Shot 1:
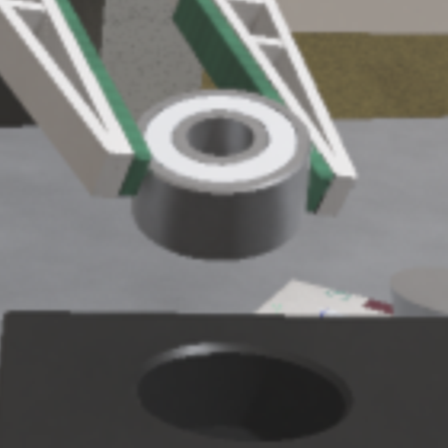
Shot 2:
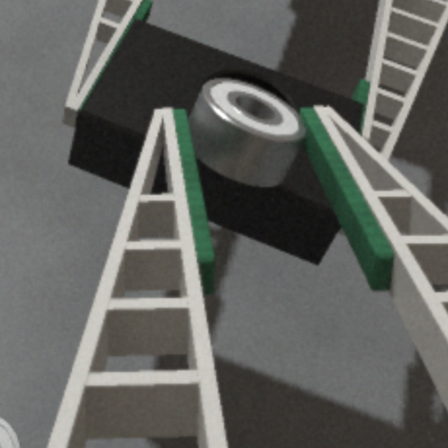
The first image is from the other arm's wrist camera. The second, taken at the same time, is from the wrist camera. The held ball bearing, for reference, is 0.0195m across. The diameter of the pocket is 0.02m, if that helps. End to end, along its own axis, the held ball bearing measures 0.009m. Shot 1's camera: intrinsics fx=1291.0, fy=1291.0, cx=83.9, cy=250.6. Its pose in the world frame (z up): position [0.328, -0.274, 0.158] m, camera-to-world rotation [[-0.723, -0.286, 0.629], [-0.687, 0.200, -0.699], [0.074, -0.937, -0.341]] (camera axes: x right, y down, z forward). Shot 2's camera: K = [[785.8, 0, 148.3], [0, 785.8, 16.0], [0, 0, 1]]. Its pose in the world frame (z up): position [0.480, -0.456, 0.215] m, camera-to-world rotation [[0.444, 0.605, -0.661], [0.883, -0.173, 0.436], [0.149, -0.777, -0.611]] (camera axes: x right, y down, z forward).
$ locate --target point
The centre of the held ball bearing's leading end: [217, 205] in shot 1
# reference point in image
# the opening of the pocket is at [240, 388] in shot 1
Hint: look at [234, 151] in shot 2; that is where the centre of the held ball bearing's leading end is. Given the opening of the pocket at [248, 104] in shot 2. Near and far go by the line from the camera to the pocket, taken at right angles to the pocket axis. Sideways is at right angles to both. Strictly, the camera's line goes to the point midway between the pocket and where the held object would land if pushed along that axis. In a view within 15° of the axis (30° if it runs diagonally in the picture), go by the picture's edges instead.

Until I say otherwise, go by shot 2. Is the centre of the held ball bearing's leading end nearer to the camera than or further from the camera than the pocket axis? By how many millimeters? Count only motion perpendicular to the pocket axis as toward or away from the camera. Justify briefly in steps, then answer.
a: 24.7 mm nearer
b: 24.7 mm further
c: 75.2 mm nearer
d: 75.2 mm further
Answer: Shot 2: leading end at [234, 151], pocket at [248, 104]
Shot 1: leading end at [217, 205], pocket at [240, 388]
Let g be the gap along the axis, d the offset away from shot 2's camera, and s the offset to the right in shot 2
s ≈ 0.9 mm
In shot 2 it looks -8.7 mm out along the axis: 0.74 g + 0.67 d = -8.7
In shot 1 it looks 20.1 mm out along the axis: 0.9 g - 0.43 d - 0.06 s = 20.1
Solving: g = 10.6 mm, d = -24.7 mm
Final answer: a
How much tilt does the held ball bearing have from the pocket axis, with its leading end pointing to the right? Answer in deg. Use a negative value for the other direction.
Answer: -3
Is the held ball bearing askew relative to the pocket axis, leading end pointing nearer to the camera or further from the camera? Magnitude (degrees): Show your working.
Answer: If it were straight, the held ball bearing would be seen about 44° from end-on
It's seen about 64° from end-on
Its back end leans 64 - 44 = 20° further from the camera, so its leading end points nearer to the camera
Final answer: 20° nearer
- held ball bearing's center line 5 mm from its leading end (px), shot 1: [219, 169]
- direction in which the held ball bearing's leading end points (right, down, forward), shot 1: [0.04, 0.77, 0.63]
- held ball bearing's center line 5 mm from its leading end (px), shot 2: [245, 128]
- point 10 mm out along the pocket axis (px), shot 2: [262, 70]
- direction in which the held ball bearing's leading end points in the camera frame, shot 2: [-0.35, 0.87, 0.34]
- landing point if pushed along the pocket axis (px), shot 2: [219, 189]
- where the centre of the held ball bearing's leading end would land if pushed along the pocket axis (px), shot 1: [212, 293]
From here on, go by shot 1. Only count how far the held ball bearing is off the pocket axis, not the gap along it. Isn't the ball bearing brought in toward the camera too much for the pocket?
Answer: No
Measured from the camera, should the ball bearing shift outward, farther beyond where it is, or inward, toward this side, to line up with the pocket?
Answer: Inward
